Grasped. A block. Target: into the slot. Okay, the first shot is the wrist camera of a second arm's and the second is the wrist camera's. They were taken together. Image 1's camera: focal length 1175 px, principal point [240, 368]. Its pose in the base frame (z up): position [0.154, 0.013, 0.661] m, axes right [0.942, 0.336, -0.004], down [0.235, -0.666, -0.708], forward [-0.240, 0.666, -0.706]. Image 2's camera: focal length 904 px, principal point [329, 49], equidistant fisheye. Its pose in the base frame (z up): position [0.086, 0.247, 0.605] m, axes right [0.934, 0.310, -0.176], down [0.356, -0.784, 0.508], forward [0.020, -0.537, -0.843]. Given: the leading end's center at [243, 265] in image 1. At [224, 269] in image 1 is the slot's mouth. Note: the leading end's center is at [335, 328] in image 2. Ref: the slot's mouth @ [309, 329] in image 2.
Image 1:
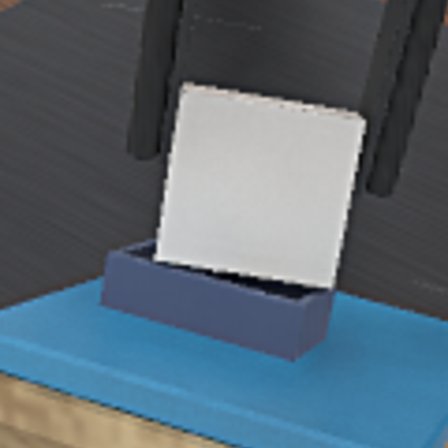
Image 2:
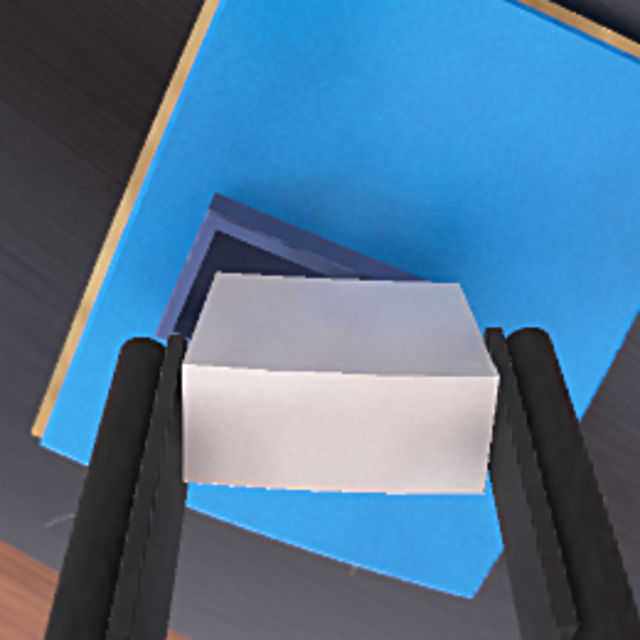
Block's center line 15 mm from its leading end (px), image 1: [258, 180]
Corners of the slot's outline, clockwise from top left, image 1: [123, 252], [158, 242], [323, 286], [297, 300]
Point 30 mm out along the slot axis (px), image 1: [257, 96]
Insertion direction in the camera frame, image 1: [-0.19, 0.94, 0.30]
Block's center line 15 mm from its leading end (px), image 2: [336, 378]
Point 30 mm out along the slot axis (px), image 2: [311, 440]
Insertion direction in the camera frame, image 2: [-0.03, -0.07, 1.00]
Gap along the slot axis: 1 mm
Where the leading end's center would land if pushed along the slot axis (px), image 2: [335, 325]
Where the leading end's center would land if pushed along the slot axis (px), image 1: [242, 272]
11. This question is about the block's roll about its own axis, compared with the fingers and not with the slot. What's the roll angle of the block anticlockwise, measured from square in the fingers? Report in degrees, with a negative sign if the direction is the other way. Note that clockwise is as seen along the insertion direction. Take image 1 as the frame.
-4
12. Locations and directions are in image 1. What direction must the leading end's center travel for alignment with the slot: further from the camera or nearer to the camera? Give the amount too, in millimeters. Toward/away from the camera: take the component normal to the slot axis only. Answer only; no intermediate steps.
1 mm nearer
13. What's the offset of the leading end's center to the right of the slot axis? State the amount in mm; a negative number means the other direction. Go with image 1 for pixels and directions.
+3
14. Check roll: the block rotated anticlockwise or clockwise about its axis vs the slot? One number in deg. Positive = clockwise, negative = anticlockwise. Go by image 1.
-21
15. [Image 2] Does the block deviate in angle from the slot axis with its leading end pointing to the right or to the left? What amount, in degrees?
1 degree right
